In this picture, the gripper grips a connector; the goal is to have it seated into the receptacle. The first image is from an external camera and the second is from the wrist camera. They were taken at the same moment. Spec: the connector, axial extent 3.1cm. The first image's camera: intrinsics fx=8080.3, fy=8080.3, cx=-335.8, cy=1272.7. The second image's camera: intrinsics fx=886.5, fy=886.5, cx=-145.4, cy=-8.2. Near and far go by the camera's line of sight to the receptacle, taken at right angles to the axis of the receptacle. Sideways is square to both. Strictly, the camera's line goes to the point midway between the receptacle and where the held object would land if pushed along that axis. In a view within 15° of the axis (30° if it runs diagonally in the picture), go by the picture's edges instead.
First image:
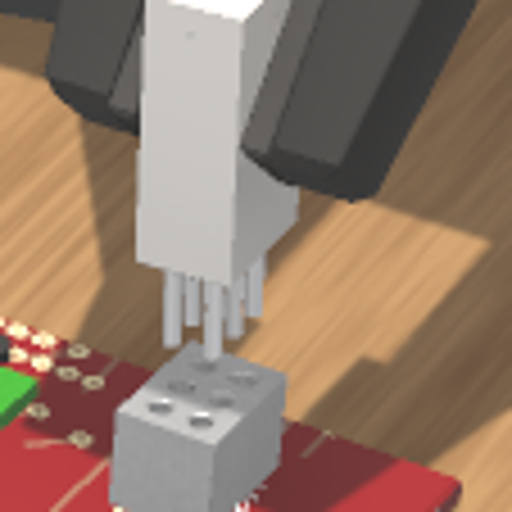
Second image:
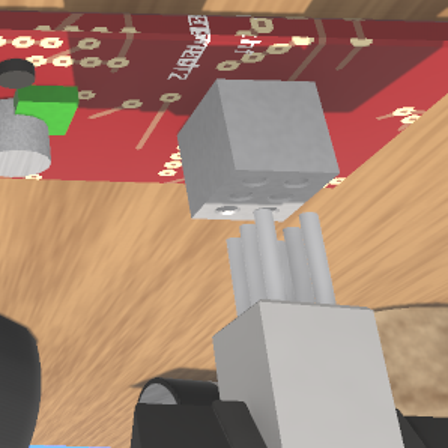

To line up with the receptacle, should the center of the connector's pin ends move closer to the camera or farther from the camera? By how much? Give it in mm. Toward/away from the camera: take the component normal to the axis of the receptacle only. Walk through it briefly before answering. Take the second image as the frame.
The second image: tip at x=270, y=227, receptacle at x=260, y=197
The first image: tip at x=212, y=328, receptacle at x=202, y=392
Let g be the gap along the axis, d the offset away from the second image's camera, and s the offset to the right in the second image
s ≈ 0.2 mm
In the second image it looks 2.5 mm out along the axis: 0.94 g + 0.33 d = 2.5
In the first image it looks 5.0 mm out along the axis: 0.84 g - 0.54 d - 0.01 s = 5.0
Solving: g = 3.8 mm, d = -3.3 mm
Final answer: Farther, 3.3 mm
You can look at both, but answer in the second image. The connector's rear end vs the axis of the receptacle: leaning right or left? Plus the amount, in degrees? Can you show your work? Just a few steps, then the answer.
Tip at x=270, y=227
10 mm back along its center line: x=292, y=355
If it were straight, that would be at x=298, y=356
The difference has a component of 6.4 px left
At about 14.24 px/mm, that's 6.4 / 14.24 = 0.4 mm
Its rear end leans asin(0.4 / 10) = 2° that way, so its tip points right
Final answer: Left, 2 degrees
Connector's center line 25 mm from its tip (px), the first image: x=225, y=38
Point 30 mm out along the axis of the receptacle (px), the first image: x=236, y=50
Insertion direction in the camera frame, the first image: [-0.04, 0.78, 0.63]
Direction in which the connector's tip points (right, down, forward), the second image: [0.09, -0.83, 0.55]
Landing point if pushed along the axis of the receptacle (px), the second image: x=260, y=184
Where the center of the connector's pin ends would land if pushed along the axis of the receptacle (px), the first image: x=208, y=370
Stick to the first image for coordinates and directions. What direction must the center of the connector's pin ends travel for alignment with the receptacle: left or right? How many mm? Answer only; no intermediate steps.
Left, 0.2 mm
